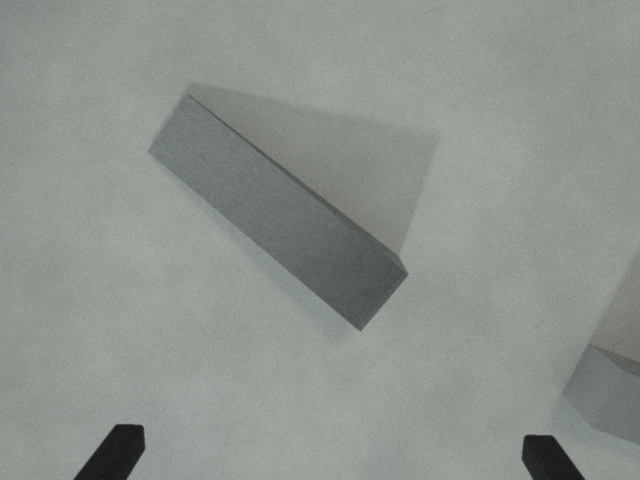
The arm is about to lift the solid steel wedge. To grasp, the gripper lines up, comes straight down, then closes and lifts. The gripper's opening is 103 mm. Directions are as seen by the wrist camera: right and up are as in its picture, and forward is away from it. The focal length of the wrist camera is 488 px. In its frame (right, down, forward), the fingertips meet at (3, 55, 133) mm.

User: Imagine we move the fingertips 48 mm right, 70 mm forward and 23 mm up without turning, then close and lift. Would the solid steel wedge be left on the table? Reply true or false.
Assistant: true

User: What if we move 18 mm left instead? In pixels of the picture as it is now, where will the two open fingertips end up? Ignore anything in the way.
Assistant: (79, 437) and (454, 447)
